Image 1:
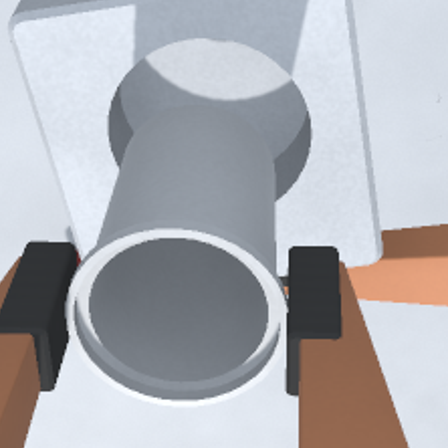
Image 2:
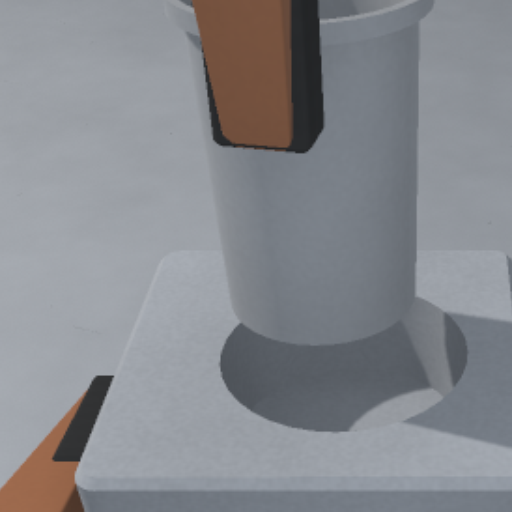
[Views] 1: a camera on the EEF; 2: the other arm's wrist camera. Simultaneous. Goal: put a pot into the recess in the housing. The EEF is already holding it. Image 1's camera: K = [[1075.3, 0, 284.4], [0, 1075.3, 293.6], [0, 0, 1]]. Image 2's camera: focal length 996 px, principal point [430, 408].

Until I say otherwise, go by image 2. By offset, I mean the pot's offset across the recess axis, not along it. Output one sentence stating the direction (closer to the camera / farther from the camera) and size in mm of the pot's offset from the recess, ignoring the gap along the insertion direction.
The pot is 2 mm farther from the camera.
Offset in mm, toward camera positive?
-2 mm
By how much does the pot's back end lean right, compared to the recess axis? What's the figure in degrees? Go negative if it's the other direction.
0
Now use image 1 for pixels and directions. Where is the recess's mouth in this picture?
[209, 134]
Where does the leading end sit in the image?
[199, 174]
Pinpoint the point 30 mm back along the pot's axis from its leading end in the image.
[182, 290]
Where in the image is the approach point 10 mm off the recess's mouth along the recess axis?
[206, 166]
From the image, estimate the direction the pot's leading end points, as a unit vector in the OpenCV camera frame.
[0.01, -0.58, 0.81]
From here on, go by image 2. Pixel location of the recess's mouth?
[344, 351]
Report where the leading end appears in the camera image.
[323, 291]
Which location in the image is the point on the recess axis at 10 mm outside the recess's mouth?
[339, 284]
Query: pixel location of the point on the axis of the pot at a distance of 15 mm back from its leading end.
[315, 180]
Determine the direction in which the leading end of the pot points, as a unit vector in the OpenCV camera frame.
[0.00, 0.78, 0.63]
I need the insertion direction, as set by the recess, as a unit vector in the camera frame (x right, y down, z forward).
[0.00, 0.77, 0.64]
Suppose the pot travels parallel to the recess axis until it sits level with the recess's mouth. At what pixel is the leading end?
[328, 344]
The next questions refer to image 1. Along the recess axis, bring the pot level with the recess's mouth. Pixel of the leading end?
[202, 149]
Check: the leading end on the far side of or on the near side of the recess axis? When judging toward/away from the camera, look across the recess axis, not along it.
Far side
